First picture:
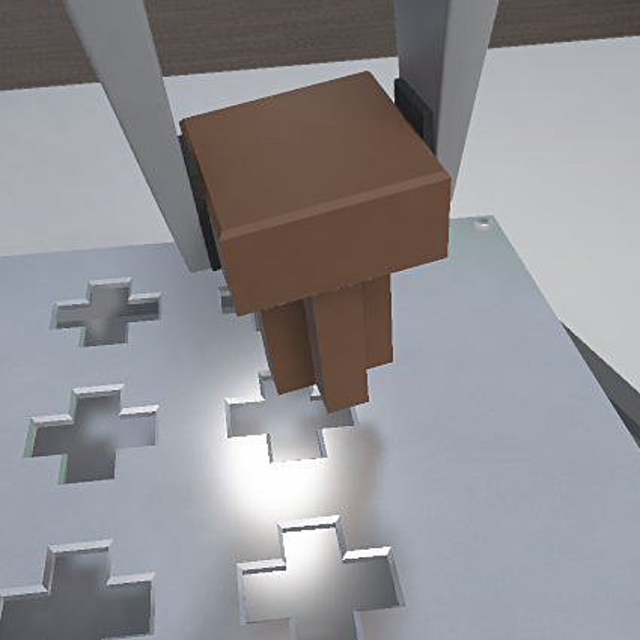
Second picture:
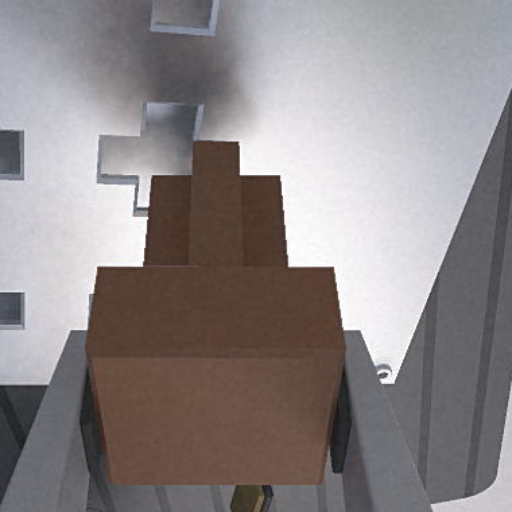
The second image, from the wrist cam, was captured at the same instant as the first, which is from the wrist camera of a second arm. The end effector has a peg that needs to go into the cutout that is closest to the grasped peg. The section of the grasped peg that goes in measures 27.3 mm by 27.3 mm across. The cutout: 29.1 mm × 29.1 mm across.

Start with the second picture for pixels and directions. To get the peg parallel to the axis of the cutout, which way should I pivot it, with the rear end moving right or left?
right

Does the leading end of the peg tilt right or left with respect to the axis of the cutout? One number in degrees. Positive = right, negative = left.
8

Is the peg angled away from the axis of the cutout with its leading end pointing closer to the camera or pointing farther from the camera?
closer

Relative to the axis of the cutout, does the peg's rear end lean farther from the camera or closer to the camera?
farther

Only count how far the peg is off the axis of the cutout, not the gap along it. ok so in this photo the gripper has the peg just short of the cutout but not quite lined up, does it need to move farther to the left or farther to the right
farther to the left

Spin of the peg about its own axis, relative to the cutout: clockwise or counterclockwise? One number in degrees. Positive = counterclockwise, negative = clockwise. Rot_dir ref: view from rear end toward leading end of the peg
8

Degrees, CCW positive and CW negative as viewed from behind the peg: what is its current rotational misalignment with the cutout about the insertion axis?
8°
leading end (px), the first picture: [330, 367]
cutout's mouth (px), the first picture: [290, 411]
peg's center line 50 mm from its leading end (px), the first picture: [308, 188]
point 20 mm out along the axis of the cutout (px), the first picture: [288, 348]
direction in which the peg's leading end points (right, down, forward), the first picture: [0.13, 0.66, 0.74]
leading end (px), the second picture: [216, 188]
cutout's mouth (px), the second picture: [166, 163]
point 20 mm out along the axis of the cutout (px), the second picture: [173, 215]
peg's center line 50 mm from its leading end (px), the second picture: [215, 378]
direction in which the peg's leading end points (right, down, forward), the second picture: [0.00, -0.67, 0.74]
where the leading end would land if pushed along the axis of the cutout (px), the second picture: [209, 159]
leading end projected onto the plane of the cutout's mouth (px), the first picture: [329, 402]

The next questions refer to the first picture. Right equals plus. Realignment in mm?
-9 mm

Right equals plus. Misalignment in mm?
9 mm

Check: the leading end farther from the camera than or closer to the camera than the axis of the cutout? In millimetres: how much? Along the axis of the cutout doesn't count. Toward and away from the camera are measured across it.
farther, 3 mm

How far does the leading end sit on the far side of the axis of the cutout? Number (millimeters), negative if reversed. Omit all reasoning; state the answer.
3
